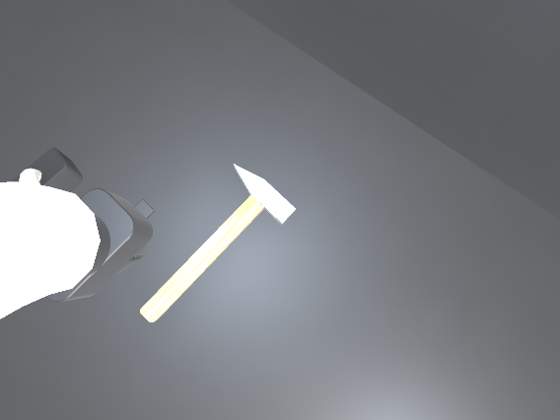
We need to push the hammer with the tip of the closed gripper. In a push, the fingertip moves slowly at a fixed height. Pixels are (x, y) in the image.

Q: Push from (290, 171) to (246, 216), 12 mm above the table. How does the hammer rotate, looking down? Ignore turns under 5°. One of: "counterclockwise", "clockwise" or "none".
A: none
